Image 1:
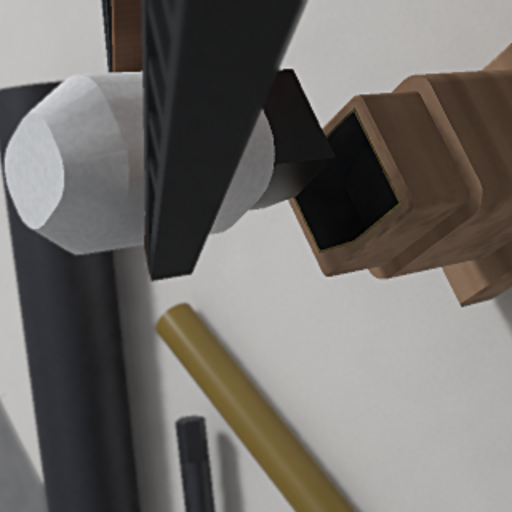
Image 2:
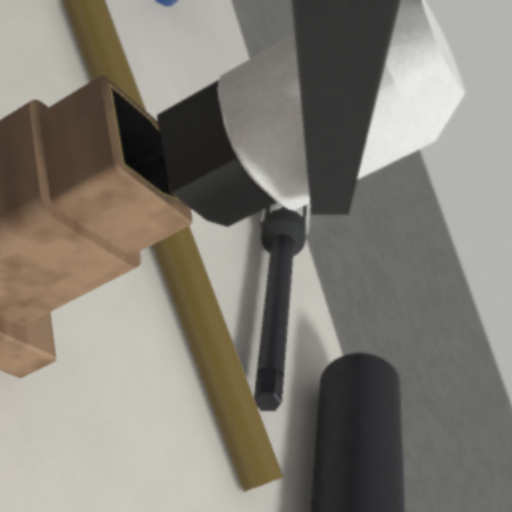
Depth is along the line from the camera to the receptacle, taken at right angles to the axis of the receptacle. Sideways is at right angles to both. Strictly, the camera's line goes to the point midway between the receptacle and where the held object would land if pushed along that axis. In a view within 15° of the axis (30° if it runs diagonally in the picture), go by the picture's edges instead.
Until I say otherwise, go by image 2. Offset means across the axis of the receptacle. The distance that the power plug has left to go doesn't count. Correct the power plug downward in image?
No

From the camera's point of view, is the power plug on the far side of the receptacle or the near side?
The near side

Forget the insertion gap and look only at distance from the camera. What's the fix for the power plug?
Move it away from the camera.

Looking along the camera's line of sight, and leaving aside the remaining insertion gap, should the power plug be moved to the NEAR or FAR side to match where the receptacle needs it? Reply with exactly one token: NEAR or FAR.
FAR
